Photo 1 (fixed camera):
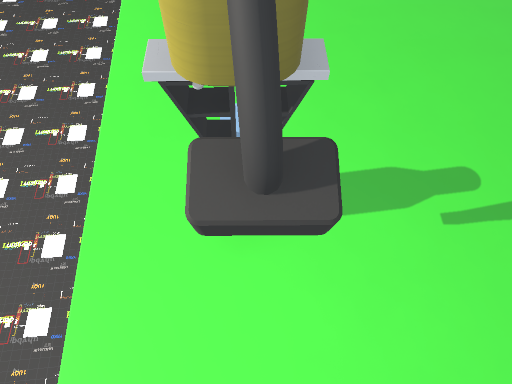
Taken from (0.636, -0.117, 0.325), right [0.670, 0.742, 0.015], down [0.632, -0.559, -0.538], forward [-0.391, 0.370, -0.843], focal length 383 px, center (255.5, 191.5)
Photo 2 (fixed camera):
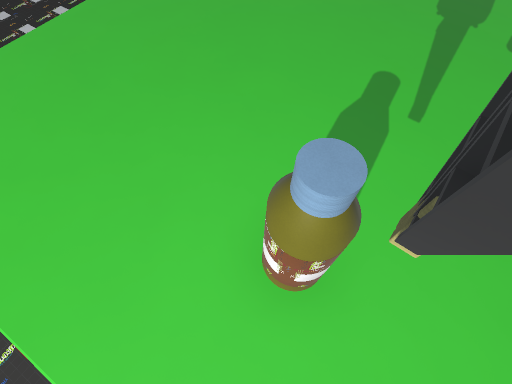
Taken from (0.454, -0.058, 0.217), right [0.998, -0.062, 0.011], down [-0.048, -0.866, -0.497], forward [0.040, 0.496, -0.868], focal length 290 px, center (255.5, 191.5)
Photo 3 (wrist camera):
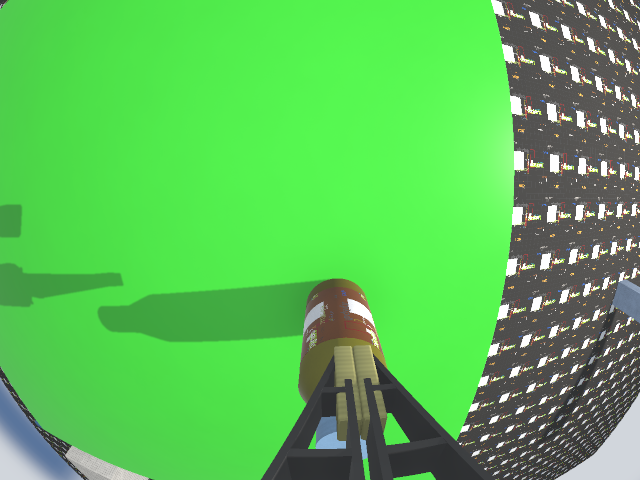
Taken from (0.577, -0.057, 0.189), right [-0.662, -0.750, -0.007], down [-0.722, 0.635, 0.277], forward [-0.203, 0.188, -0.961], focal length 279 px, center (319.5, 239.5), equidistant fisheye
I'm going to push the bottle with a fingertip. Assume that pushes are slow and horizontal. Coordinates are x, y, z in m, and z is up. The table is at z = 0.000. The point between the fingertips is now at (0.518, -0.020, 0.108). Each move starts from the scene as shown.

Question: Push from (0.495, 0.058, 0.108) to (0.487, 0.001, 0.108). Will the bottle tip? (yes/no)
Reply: yes

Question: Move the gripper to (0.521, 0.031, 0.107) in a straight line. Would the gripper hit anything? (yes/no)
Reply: no
